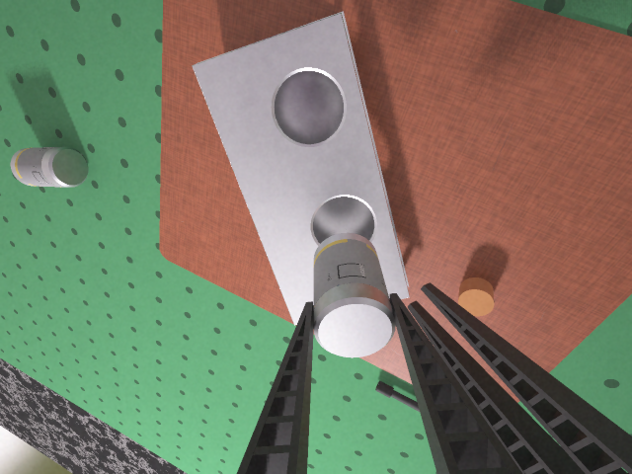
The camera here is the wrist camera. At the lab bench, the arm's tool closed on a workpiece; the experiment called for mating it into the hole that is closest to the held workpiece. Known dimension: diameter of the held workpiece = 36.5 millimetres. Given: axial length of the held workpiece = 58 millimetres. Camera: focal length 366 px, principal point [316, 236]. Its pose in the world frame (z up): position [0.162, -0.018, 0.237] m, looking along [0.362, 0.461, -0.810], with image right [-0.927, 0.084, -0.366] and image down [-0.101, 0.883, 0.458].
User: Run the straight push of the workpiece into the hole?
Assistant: Not yet. Swing the workpiece's tail end 7.8° nearer to the camera, pivoting on its leading end. Move the workpiece 4.8 mm nearer to the camera. Then slide it straight in.

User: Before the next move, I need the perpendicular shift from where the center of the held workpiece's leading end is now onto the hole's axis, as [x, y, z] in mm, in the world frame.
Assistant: [-1.0, -4.8, -0.8]

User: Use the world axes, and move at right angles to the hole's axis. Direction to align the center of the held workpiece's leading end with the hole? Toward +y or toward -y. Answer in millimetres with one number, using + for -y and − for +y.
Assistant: 4.8

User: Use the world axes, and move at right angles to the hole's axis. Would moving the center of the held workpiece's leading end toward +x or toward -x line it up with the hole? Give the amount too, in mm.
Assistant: -x, 1.0 mm

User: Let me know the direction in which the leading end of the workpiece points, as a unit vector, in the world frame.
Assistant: [0.37, -0.05, -0.93]

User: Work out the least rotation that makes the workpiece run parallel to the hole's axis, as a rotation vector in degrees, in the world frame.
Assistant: [7, 1, 3]

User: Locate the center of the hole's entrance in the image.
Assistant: [343, 226]

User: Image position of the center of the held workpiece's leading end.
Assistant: [345, 258]

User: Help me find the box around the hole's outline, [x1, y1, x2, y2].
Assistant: [312, 197, 374, 254]

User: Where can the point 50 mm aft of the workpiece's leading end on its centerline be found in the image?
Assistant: [353, 319]

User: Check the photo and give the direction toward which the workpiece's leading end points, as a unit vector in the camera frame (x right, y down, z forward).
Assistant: [-0.01, -0.51, 0.86]

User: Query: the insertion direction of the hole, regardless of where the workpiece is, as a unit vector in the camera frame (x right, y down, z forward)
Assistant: [0.02, -0.39, 0.92]

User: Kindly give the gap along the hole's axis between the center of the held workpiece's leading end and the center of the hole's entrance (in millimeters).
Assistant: 37.2 mm

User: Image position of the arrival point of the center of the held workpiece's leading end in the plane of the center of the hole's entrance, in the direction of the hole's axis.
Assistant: [342, 233]
